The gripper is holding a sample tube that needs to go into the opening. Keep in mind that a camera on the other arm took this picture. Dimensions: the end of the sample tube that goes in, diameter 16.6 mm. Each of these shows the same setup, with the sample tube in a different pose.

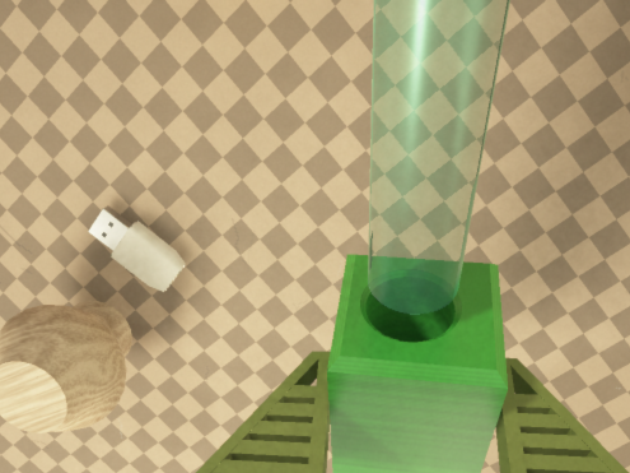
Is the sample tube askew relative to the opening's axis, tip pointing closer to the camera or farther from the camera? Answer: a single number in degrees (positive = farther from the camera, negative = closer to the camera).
0.0
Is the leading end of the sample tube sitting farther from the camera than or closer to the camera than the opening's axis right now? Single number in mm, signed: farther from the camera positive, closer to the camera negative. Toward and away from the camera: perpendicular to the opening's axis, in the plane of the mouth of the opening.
0.0
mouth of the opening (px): (410, 304)
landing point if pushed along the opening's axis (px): (410, 304)
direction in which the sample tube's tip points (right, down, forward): [0.05, 0.68, 0.73]

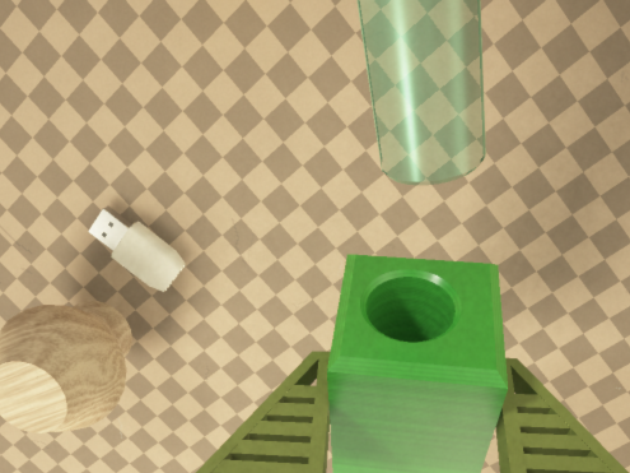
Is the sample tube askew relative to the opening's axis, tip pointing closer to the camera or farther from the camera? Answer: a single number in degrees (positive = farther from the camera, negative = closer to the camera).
-9.4
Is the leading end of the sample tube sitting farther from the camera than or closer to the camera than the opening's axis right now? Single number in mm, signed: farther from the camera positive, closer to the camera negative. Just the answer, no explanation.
4.6
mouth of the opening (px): (410, 304)
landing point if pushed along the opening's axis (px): (419, 287)
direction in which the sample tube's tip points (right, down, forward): [0.20, 0.80, 0.57]
